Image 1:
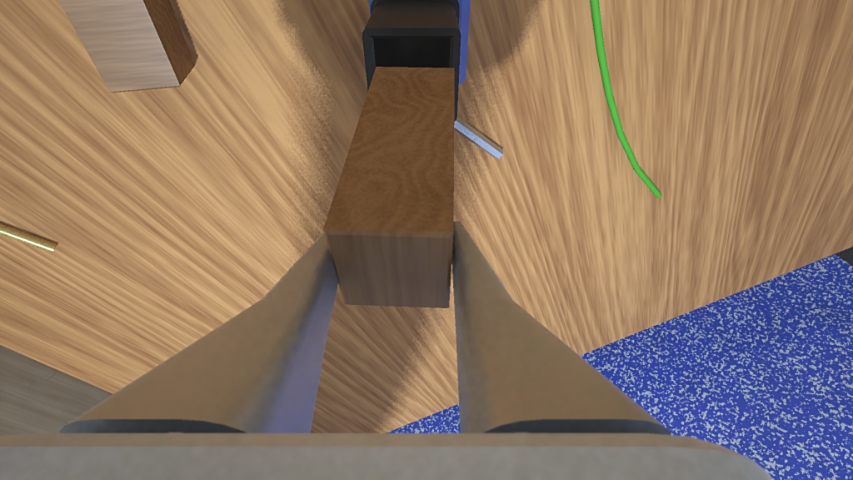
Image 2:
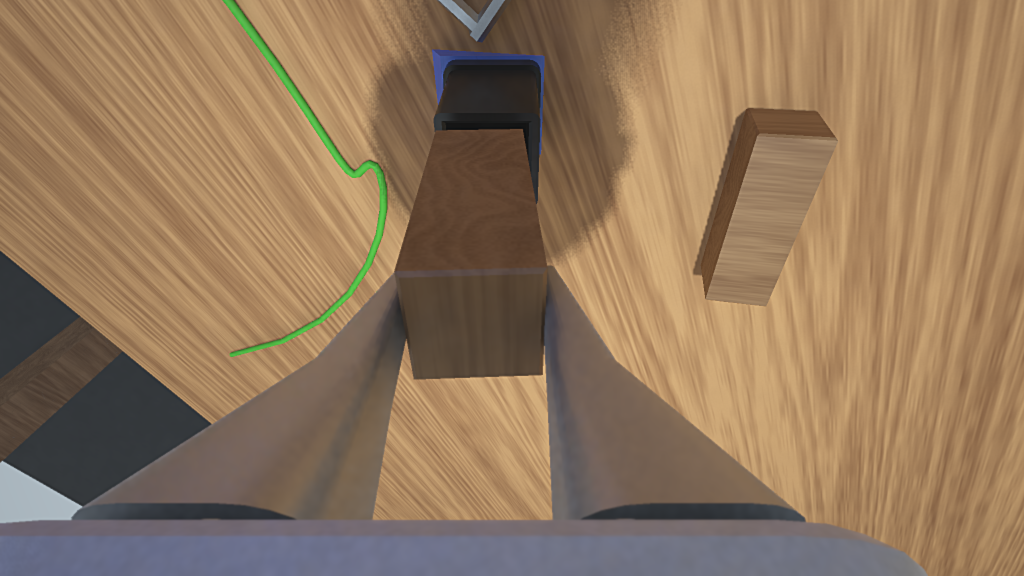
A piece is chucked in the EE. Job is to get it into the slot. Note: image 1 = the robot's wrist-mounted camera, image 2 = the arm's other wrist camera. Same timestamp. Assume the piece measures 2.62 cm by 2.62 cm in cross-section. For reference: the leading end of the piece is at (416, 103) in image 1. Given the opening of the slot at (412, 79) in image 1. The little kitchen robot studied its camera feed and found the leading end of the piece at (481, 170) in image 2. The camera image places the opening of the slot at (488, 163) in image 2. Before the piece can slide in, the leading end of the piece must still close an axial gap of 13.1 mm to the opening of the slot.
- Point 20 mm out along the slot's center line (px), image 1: (410, 99)
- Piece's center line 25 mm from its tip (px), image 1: (411, 141)
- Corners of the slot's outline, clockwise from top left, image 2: (445, 124), (529, 124), (527, 198), (452, 198)
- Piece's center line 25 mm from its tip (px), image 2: (480, 204)
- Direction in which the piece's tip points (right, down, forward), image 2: [-0.04, -0.59, 0.81]
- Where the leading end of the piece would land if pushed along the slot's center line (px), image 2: (483, 152)
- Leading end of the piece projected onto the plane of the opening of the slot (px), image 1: (417, 89)
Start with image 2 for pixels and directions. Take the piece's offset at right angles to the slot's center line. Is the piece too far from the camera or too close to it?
Too close to the camera, by 3.8 mm.
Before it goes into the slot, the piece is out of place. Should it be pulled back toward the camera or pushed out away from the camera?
Pushed out
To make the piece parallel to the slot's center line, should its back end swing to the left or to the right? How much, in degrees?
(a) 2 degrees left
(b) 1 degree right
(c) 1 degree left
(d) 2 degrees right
a
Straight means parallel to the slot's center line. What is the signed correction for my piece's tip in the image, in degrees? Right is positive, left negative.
2°
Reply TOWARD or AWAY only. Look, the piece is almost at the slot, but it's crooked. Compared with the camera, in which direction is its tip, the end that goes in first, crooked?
AWAY
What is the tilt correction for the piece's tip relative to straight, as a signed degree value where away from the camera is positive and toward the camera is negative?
-6°
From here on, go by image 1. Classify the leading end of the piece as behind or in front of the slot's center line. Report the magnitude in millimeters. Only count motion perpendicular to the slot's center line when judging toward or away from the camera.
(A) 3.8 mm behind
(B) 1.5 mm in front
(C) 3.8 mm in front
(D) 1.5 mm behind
A
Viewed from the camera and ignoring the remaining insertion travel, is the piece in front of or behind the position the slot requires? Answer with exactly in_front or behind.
behind
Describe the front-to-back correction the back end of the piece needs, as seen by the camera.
Leaning toward the camera
